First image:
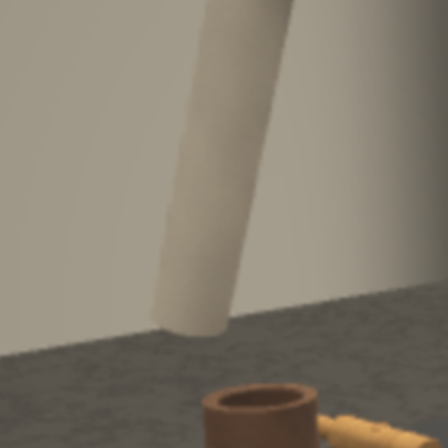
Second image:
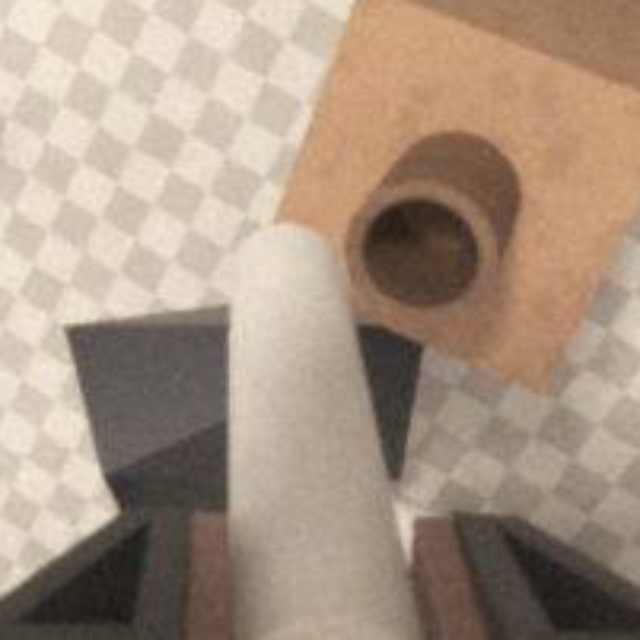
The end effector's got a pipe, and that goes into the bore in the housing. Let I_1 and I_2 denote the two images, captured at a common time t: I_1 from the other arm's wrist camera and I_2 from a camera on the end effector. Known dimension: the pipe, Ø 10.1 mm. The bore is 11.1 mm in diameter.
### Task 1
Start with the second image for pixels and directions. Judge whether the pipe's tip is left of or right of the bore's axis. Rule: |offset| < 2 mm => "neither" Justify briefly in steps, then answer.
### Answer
Tip at (285, 275), bore at (419, 255)
Gap along the axis ≈ 9.6 mm
Pushed straight in, it lands at (312, 244)
Its miss has a component of 108.0 px left
Scale that way ≈ 10.22 px/mm
Offset = 108.0 / 10.22 = 10.6 mm
So: Left
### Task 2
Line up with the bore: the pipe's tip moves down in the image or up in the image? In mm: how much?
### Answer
0.0 mm
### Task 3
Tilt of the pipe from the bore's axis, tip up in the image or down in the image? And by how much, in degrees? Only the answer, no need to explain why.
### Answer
Up, 1°
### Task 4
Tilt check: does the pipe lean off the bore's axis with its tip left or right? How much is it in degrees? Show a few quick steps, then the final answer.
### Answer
Tip at (285, 275)
50 mm back along its center line: (320, 604)
If it were straight, that would be at (47, 560)
The difference has a component of 262.9 px right
At about 17.31 px/mm, that's 262.9 / 17.31 = 15.2 mm
Its tail end leans asin(15.2 / 50) = 18° that way, so its tip points left
So: Left, 18°
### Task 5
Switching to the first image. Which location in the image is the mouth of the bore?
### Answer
(260, 396)
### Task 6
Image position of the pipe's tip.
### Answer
(188, 320)
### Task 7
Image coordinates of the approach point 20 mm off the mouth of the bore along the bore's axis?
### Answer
(251, 246)
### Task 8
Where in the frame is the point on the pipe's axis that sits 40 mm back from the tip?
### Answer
(245, 25)
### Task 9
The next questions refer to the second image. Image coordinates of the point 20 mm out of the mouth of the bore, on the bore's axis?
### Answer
(376, 330)
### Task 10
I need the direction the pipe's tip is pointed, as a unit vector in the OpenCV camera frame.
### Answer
[0.01, -0.32, 0.95]
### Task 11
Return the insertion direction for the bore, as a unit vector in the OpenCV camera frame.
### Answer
[0.31, -0.28, 0.91]
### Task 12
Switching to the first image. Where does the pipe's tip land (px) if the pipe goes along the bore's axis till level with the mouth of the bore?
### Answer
(193, 390)
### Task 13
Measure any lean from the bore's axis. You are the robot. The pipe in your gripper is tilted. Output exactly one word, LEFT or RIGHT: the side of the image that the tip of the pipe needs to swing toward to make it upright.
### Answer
RIGHT
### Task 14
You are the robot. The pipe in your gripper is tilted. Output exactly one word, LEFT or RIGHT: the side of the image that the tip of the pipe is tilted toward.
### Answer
LEFT
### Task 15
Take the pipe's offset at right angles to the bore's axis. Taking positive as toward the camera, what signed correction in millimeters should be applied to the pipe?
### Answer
+6.2 mm
